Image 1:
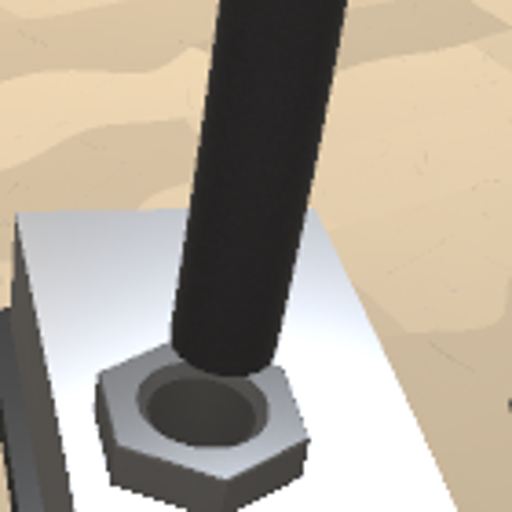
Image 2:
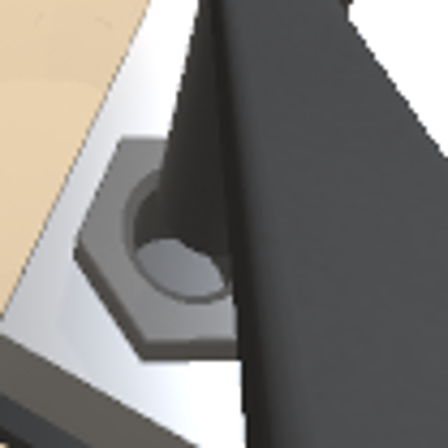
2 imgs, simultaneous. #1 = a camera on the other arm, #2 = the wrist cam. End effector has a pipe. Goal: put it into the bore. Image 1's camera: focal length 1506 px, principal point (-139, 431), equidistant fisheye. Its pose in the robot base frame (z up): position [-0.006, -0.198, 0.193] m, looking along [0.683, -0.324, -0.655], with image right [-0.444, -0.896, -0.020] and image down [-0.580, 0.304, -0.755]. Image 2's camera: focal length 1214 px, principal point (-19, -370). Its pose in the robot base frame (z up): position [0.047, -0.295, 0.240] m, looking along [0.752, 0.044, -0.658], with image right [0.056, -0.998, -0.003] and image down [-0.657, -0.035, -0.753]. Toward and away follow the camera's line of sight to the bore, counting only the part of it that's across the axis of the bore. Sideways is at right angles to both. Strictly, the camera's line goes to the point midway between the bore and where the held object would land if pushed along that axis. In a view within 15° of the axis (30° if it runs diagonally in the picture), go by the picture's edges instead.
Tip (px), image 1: (223, 341)
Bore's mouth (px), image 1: (203, 403)
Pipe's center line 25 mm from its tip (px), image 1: (248, 205)
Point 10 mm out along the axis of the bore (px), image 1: (211, 353)
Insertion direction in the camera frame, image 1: [0.02, 0.76, 0.66]
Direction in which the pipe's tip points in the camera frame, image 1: [0.00, 0.74, 0.68]
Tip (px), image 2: (211, 198)
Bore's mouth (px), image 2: (189, 231)
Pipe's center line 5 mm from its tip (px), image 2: (216, 184)
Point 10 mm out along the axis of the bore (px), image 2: (196, 202)
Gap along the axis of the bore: 11.5 mm
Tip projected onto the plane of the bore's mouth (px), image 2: (203, 231)
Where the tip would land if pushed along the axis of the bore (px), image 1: (213, 399)
